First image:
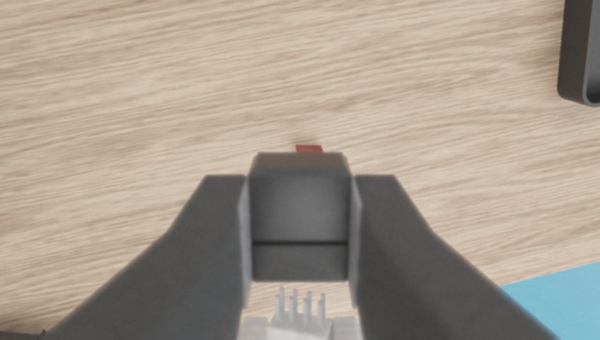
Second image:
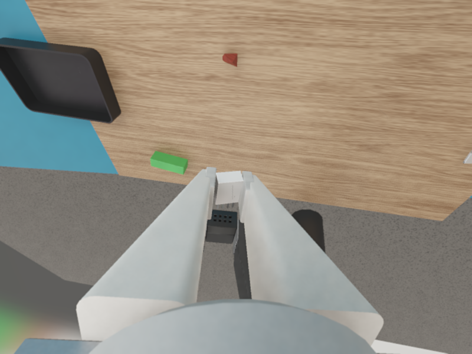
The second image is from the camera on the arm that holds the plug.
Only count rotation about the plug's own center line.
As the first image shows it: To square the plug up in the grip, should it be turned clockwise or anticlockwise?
anticlockwise
